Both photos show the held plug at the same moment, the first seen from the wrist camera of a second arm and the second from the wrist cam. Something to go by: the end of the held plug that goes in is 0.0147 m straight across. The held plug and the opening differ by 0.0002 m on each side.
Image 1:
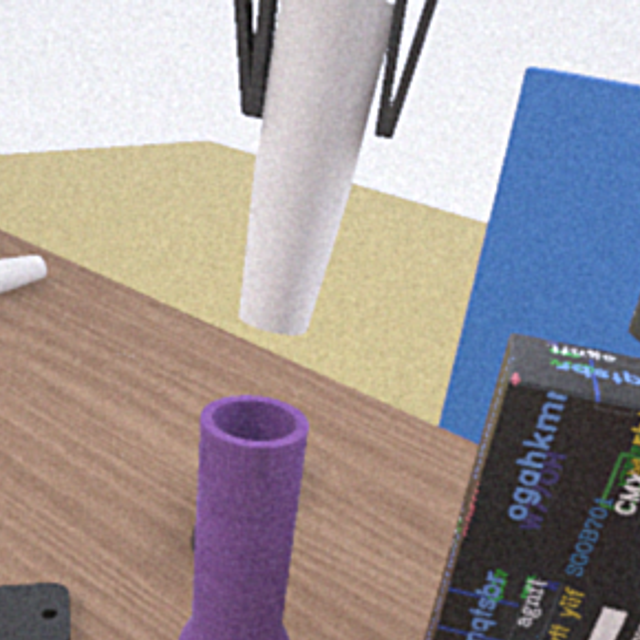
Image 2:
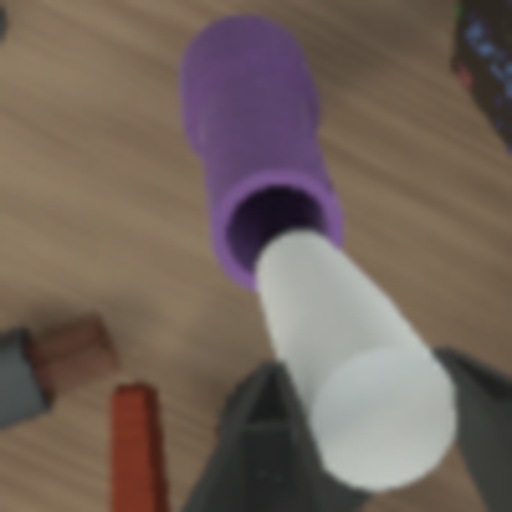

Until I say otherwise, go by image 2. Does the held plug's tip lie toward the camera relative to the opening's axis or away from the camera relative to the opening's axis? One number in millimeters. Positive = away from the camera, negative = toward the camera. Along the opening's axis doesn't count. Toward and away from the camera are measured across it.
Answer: -1.2

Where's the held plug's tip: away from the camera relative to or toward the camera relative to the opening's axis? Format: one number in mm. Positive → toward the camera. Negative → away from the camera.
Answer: 1.2

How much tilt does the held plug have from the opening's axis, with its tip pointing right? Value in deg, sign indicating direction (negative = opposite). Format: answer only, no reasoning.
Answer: -6.2

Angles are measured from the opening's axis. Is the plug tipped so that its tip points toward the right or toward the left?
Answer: Its tip points toward the left.

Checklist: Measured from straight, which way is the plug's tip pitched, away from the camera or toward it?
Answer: The tip is pitched 3.4° away from the camera.
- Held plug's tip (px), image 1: (273, 321)
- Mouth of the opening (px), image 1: (255, 420)
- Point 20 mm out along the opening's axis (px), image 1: (264, 309)
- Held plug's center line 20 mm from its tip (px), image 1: (299, 193)
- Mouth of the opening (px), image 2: (278, 233)
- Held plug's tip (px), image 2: (299, 273)
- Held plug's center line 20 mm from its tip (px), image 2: (331, 328)
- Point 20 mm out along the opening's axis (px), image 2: (291, 291)
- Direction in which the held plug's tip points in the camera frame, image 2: [-0.20, -0.25, 0.95]
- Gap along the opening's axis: 17.6 mm
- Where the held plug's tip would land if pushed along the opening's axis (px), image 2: (287, 223)
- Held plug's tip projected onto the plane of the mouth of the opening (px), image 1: (264, 417)
